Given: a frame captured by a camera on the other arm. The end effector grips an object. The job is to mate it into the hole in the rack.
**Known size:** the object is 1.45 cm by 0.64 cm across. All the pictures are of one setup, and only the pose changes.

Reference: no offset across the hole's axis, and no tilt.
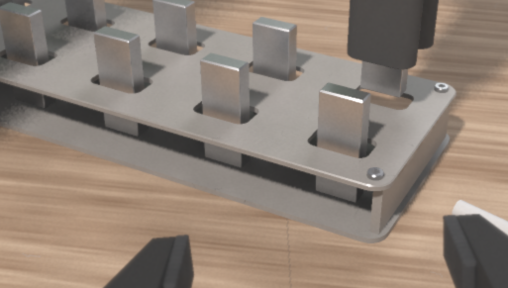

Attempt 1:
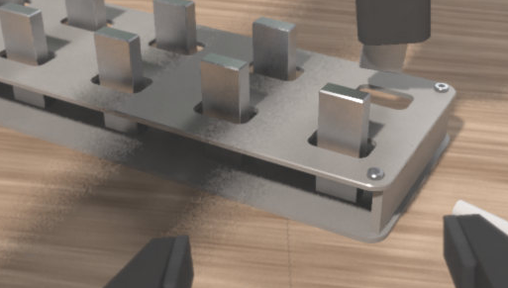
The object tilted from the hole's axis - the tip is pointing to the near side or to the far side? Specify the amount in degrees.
near side, 5°
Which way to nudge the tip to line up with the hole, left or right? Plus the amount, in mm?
right, 1.7 mm
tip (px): [379, 67]

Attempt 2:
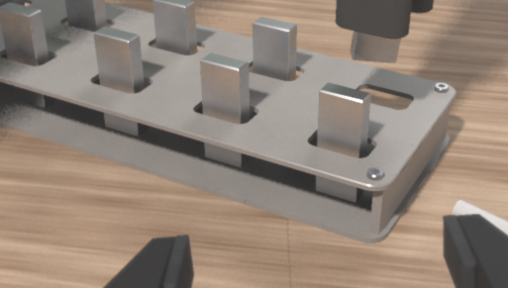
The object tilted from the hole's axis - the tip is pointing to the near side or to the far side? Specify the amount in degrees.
far side, 2°
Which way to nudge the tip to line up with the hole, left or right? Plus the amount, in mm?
right, 4.3 mm
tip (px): [372, 57]

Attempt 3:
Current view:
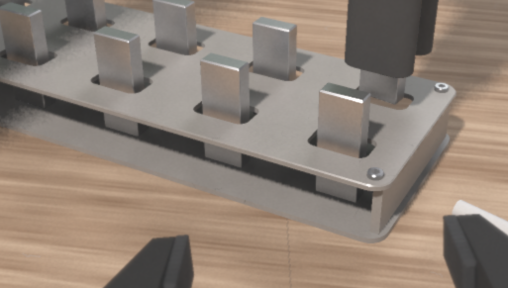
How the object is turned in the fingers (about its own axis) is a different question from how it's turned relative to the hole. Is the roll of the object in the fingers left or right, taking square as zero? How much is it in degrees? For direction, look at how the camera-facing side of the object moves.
left, 7°
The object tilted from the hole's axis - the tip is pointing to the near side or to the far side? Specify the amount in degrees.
far side, 1°
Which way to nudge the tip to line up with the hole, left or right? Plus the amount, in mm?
right, 0.5 mm
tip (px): [381, 95]

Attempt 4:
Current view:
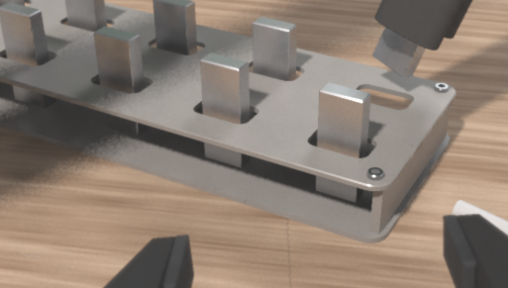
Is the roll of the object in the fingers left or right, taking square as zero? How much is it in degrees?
left, 17°
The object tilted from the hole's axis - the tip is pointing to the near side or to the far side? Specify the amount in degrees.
near side, 6°
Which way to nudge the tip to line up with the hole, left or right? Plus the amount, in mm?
left, 2.2 mm
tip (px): [391, 66]

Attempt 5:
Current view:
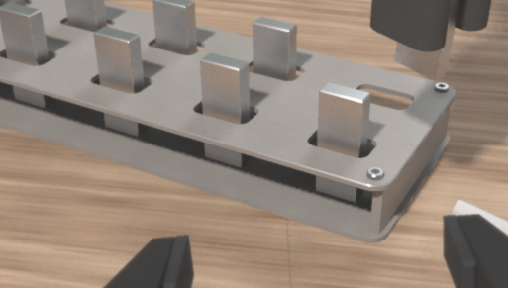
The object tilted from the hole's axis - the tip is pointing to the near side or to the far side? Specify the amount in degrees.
far side, 10°
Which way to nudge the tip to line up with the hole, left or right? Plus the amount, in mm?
left, 10.9 mm
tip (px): [420, 67]

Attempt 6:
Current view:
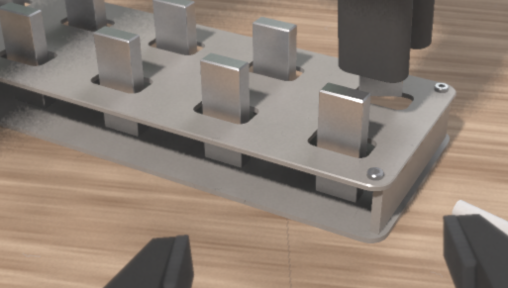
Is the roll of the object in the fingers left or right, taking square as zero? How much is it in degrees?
right, 21°
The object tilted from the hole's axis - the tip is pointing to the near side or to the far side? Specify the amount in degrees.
far side, 7°
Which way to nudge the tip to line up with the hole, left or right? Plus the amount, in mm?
right, 0.8 mm
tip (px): [380, 91]

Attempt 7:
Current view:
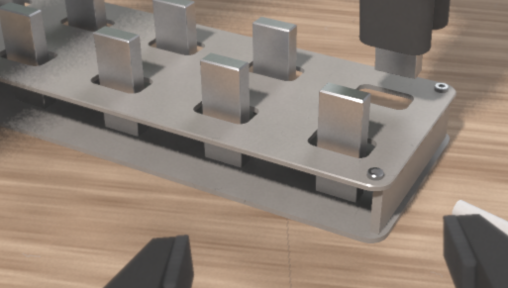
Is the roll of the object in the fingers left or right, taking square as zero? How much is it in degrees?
0°
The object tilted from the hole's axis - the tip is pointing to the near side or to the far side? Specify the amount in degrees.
far side, 6°
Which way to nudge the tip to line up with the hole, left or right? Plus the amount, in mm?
left, 4.5 mm
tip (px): [398, 70]
